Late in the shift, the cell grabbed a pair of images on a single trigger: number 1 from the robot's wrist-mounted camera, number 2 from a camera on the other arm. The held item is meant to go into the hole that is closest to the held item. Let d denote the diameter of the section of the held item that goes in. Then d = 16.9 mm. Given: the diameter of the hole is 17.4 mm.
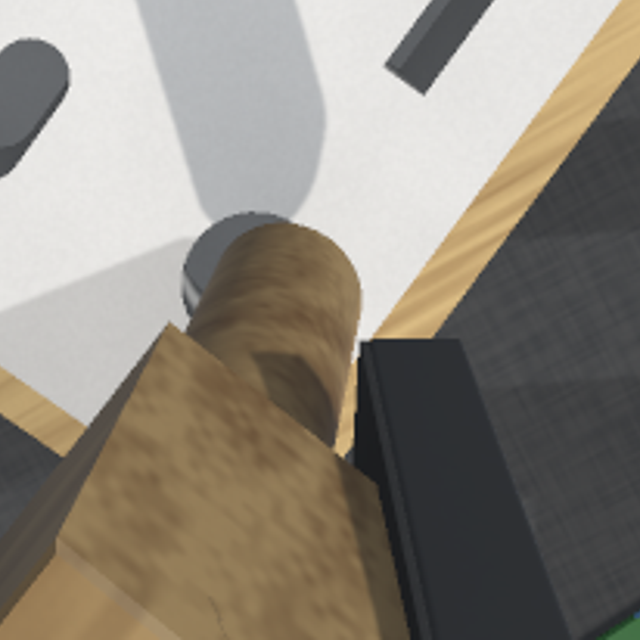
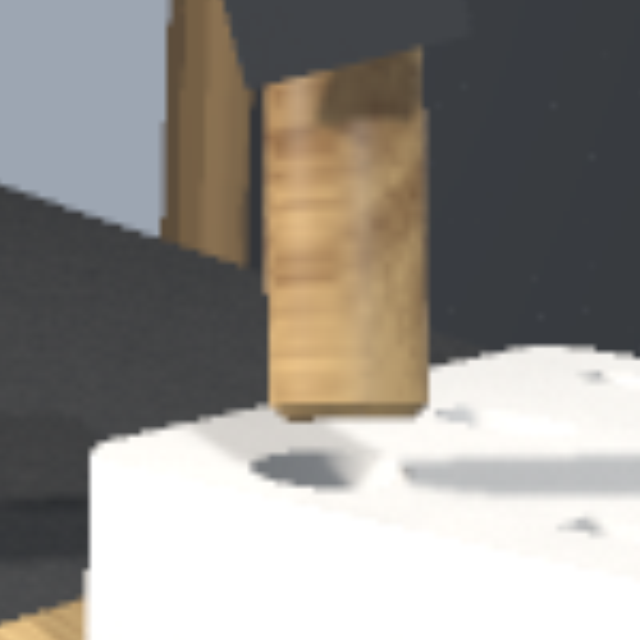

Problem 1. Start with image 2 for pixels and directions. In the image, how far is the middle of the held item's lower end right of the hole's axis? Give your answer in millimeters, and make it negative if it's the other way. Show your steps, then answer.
Tip at x=348, y=419, hole at x=331, y=469
Gap along the axis ≈ 6.3 mm
Pushed straight in, it lands at x=346, y=478
Its miss has a component of 15.1 px right
Scale that way ≈ 9.36 px/mm
Offset = 15.1 / 9.36 = 1.6 mm
So: 1.6
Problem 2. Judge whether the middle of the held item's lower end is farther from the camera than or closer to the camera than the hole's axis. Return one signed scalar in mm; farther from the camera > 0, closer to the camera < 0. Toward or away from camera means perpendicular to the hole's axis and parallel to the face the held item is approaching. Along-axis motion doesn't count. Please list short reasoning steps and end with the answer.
Image 2: tip at x=348, y=419, hole at x=331, y=469
Image 1: tip at x=288, y=289, hole at x=254, y=284
Let g be the gap along the axis, d the offset away from image 2's camera, and s the offset to the right in image 2
s ≈ 1.6 mm
In image 2 it looks 5.4 mm out along the axis: 0.97 g + 0.23 d = 5.4
In image 1 it looks 3.7 mm across the axis (right is positive): -0.98 d + 0.2 s = 3.7
Solving: g = 6.4 mm, d = -3.4 mm
So: -3.4
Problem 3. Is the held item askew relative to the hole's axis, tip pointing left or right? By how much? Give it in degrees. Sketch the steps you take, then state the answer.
Tip at x=348, y=419
30 mm back along its center line: x=344, y=137
If it were straight, that would be at x=362, y=135
The difference has a component of 17.4 px left
At about 9.54 px/mm, that's 17.4 / 9.54 = 1.8 mm
Its rear end leans asin(1.8 / 30) = 3° that way, so its tip points right
So: 3° right
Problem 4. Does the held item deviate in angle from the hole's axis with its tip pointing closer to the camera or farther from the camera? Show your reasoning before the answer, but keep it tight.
If it were straight, the held item would be seen about 78° from end-on
It's seen about 91° from end-on
Its rear end leans 91 - 78 = 13° farther from the camera, so its tip points closer to the camera
So: closer
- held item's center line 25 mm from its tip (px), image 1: x=254, y=391
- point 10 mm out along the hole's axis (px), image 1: x=260, y=314
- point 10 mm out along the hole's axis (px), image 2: x=335, y=378
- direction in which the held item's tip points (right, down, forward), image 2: [0.01, 1.00, -0.06]
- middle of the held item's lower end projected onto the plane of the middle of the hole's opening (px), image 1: x=283, y=271
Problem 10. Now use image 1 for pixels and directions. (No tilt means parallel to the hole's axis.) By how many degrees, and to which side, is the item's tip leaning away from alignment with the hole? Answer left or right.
13 degrees, right
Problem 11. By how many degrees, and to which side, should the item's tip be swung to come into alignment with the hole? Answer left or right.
13 degrees, left
